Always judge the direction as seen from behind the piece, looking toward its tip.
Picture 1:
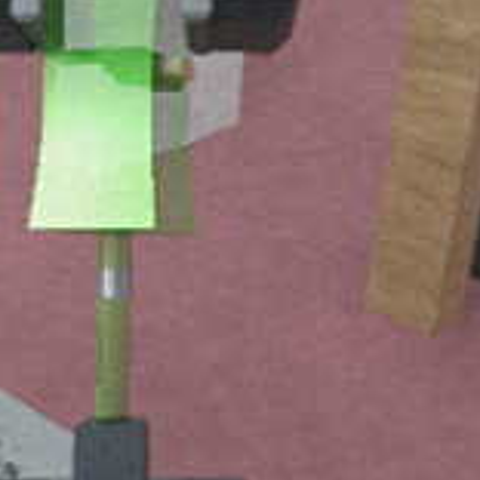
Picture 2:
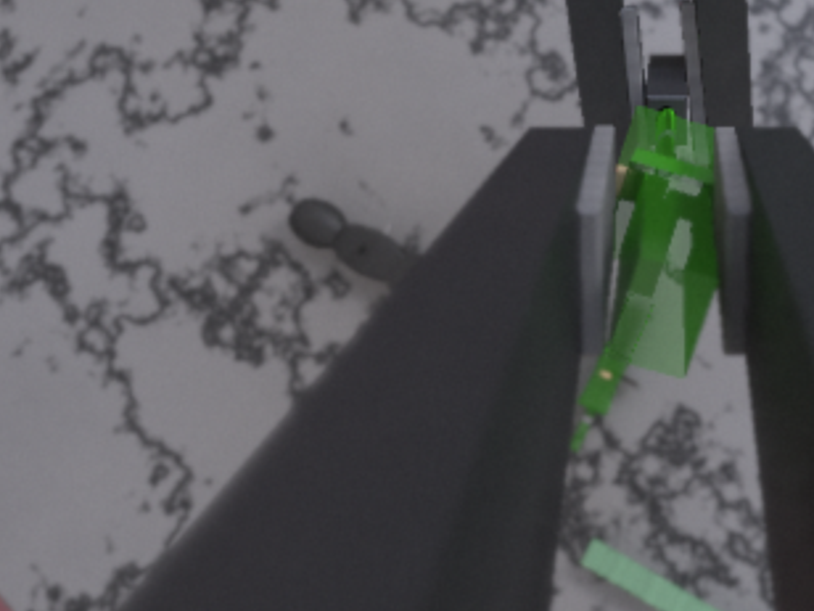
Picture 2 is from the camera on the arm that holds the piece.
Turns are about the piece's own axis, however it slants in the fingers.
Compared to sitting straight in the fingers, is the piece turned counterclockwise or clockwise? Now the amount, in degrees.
clockwise, 17°

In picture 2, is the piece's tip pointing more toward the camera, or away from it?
away
